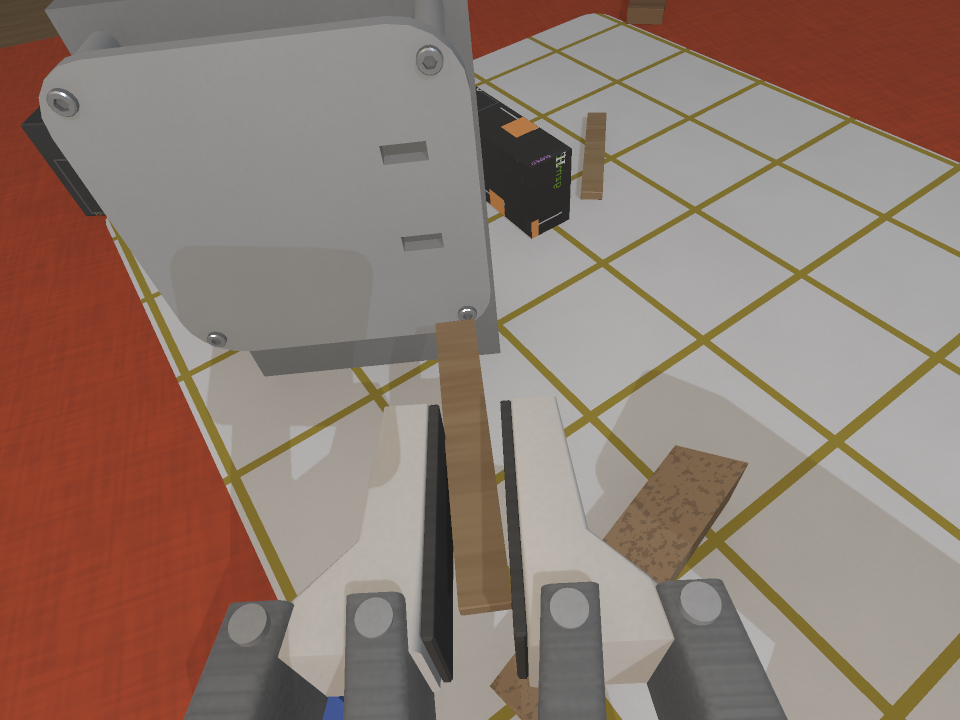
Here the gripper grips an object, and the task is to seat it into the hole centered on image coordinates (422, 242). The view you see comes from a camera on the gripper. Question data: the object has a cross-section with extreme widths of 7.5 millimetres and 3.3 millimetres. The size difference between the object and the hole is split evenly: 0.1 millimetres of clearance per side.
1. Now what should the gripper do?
Swing the object's tail end 2.9° left, pivoting on its tip. Shift the object 6.0 mm left and 10.6 mm to the near side. Then slide it straight in.
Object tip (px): (455, 325)
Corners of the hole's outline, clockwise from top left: (400, 237), (441, 232), (444, 247), (404, 251)
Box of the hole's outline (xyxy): [400, 232, 444, 251]
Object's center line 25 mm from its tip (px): (467, 436)
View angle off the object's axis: 48.5°
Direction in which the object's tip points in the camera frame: [-0.11, -0.78, 0.62]
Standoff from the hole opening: 12.2 mm
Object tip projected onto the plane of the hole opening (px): (453, 282)
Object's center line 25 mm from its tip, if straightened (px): (460, 435)
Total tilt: 3.0°
